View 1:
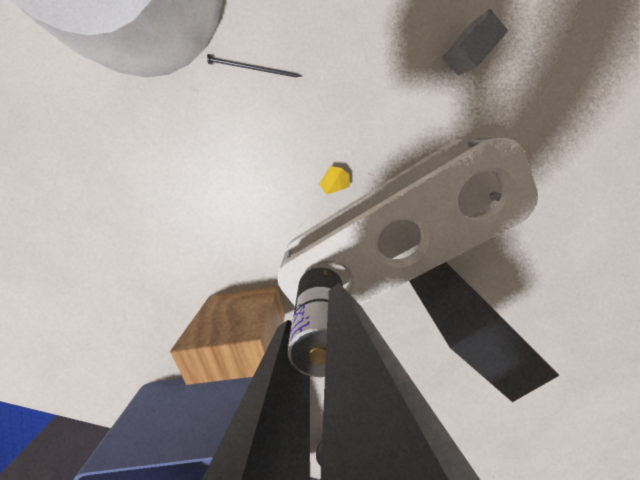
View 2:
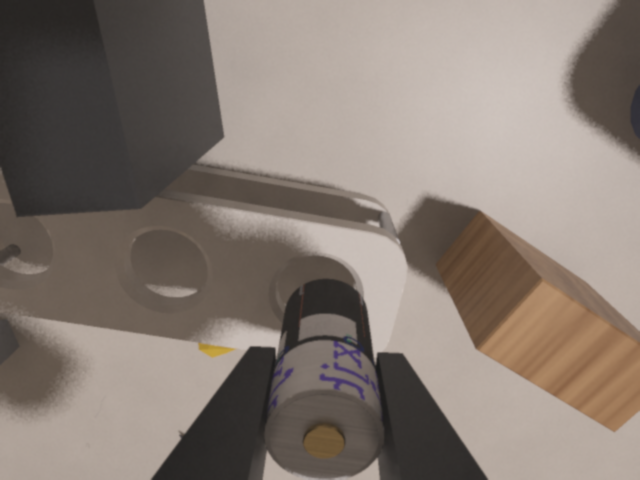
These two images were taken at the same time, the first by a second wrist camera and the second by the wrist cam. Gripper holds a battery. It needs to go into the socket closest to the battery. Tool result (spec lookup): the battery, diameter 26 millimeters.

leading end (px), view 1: (320, 286)
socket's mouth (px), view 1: (329, 283)
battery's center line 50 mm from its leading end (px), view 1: (320, 354)
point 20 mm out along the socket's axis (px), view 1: (330, 303)
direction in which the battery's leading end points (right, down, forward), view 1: [0.01, -0.37, 0.93]
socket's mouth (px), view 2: (316, 295)
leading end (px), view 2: (326, 315)
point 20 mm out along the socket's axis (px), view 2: (314, 330)
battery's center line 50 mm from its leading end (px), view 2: (324, 438)
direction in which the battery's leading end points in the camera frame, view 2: [0.01, -0.37, 0.93]
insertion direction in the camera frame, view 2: [0.01, -0.37, 0.93]
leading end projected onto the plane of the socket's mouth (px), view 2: (326, 306)
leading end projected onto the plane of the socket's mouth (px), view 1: (320, 282)
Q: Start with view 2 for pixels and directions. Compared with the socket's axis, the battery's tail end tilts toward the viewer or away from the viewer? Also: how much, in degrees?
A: 0°
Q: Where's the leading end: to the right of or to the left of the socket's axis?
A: right
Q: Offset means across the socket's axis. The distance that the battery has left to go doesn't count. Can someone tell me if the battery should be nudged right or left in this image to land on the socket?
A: It should be nudged left.
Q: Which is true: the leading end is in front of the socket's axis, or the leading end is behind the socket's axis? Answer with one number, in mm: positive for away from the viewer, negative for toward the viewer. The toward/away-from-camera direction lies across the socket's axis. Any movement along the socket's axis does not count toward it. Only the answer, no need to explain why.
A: 4
